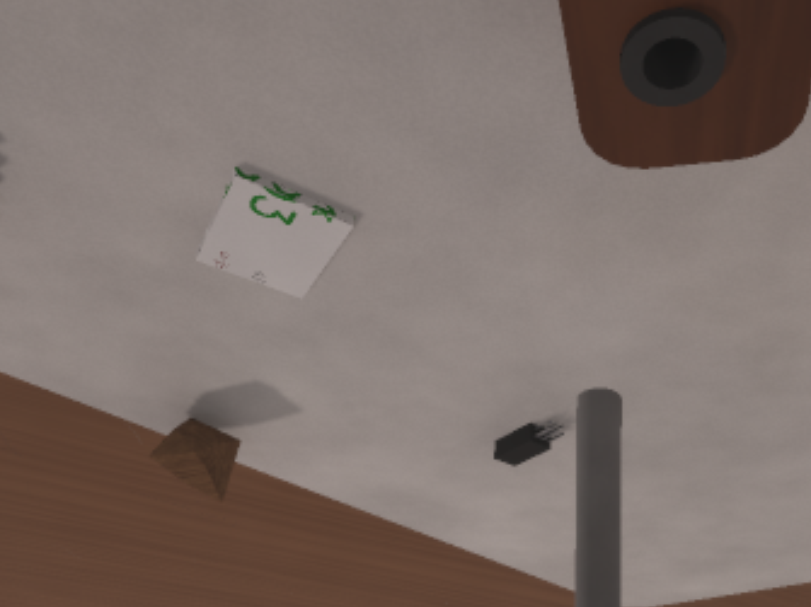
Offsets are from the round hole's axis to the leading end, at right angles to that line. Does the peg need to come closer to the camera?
Yes.
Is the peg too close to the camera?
No.
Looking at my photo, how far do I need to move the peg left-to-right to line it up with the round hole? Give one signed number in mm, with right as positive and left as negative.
+9.3 mm
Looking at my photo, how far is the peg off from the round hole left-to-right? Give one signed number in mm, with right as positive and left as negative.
-9.3 mm
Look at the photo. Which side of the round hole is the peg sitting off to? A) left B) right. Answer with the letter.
A
